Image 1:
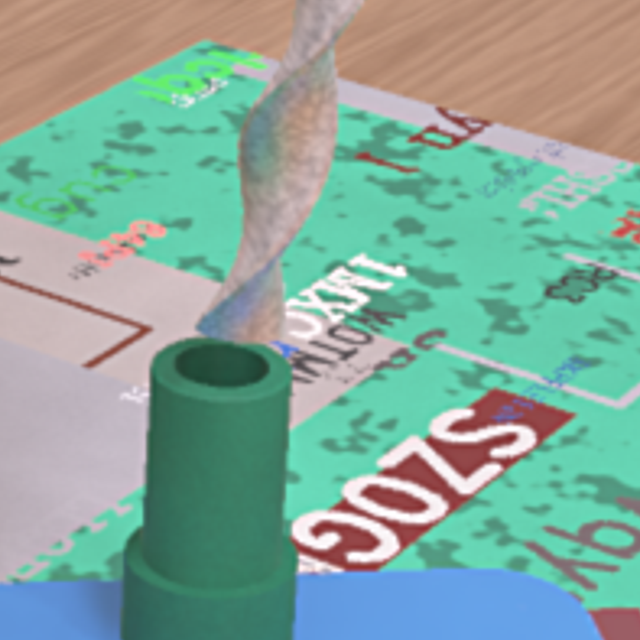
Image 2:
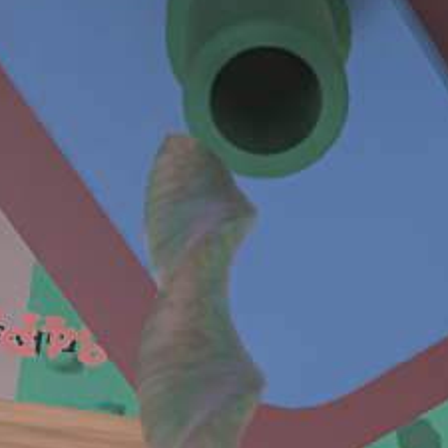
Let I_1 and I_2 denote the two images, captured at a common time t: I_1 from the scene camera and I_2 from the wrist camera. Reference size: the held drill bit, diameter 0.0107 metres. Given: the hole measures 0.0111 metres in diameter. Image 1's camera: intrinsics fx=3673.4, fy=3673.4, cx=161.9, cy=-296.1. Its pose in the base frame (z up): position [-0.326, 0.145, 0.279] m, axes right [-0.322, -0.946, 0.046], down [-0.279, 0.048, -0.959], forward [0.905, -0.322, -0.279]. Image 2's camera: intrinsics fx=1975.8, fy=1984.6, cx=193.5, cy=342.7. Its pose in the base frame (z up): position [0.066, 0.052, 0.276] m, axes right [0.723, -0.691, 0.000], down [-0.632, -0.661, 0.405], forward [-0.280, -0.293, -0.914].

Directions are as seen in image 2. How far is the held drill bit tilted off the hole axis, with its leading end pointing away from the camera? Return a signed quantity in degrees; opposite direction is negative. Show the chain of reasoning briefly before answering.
Leading end at (201, 173)
30 mm back along its center line: (201, 352)
If it were straight, that would be at (202, 294)
The difference has a component of 60.3 px further from the camera
At about 11.27 px/mm, that's 60.3 / 11.27 = 5.4 mm
Its tail end leans asin(5.4 / 30) = 10° that way, so its leading end points nearer to the camera
So: -10
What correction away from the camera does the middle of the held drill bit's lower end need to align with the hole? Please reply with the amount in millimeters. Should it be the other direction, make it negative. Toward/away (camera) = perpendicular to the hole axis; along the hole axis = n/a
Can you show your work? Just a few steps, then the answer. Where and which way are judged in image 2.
Image 2: leading end at (201, 173), hole at (265, 101)
Image 1: leading end at (239, 331), hole at (221, 365)
Let g be the gap along the axis, d the offset away from image 2's camera, and s the offset to the right in image 2
s ≈ -6.6 mm
In image 2 it looks 6.0 mm out along the axis: 0.29 g + 0.95 d + 0.06 s = 6.0
In image 1 it looks 3.9 mm out along the axis: 0.9 g - 0.14 d + 0.42 s = 3.9
Solving: g = 8.1 mm, d = 4.3 mm
So: -4.3
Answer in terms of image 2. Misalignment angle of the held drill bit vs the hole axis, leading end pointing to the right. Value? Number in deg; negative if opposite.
1
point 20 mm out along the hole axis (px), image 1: (230, 205)
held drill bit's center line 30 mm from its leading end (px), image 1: (298, 96)
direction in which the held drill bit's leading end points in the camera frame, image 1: [-0.21, 0.92, 0.35]
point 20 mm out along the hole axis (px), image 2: (273, 167)
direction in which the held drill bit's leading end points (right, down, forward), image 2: [0.00, -0.56, 0.83]
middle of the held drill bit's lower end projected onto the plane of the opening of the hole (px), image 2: (200, 146)
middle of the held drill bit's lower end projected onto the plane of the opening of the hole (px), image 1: (236, 397)
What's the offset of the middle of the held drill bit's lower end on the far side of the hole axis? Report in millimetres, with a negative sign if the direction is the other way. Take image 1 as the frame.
-7.6
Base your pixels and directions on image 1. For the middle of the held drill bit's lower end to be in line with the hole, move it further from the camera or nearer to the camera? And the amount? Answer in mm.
further, 7.6 mm
